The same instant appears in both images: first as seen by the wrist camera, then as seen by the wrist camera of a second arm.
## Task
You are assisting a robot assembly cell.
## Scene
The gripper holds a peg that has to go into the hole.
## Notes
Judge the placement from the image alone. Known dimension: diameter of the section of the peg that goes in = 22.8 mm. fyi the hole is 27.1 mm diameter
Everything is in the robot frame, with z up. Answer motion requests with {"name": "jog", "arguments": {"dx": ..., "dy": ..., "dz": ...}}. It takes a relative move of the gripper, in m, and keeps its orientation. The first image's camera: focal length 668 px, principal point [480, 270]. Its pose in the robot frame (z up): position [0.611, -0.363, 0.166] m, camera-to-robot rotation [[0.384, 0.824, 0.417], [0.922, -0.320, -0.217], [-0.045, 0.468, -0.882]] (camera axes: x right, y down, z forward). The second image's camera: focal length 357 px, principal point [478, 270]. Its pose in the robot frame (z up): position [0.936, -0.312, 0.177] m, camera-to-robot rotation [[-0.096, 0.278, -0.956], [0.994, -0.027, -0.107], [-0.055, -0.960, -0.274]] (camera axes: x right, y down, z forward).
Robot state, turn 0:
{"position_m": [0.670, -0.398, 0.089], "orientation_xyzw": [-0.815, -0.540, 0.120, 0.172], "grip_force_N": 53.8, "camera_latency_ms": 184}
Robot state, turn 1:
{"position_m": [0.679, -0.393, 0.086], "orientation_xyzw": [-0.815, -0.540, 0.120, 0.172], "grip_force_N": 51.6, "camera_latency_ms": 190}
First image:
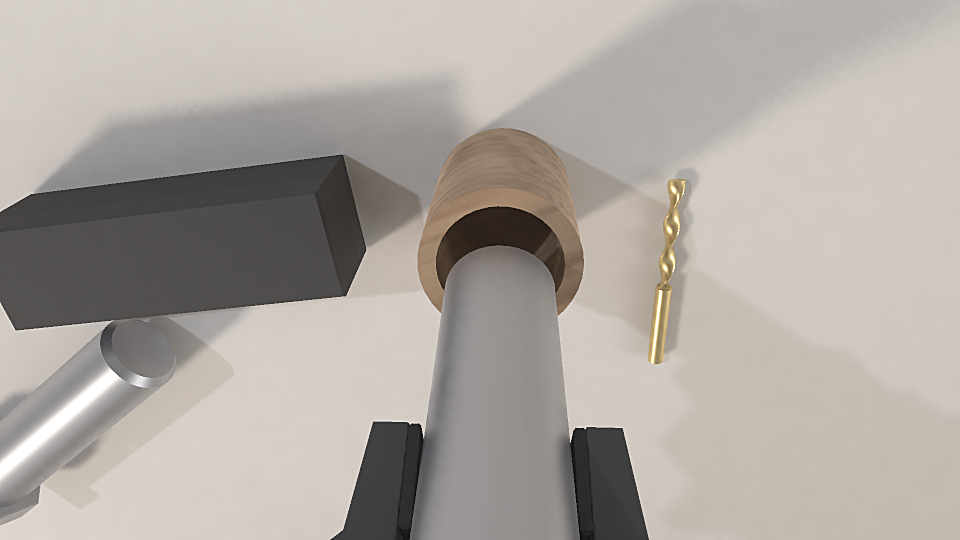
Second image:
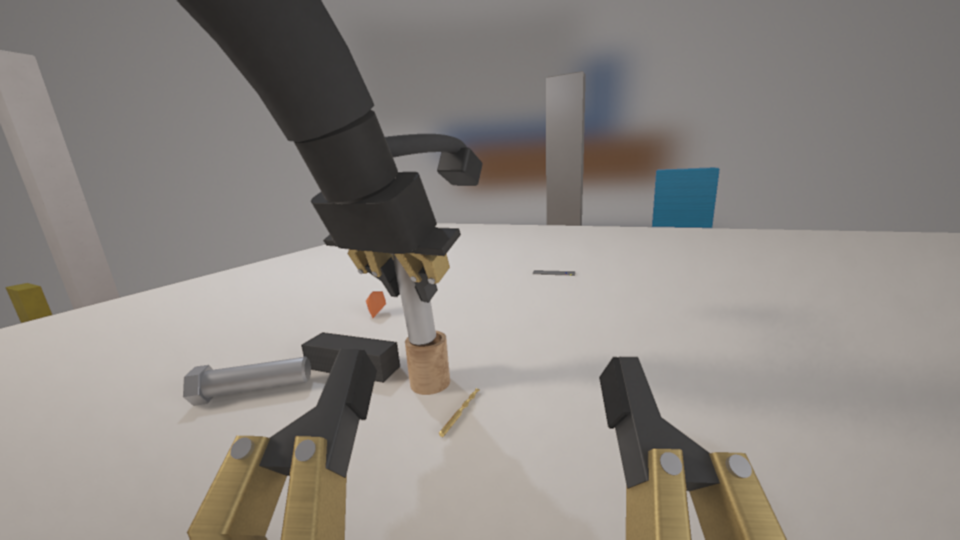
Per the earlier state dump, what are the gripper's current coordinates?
[0.679, -0.393, 0.086]
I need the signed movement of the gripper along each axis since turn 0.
[0.009, 0.005, -0.003]
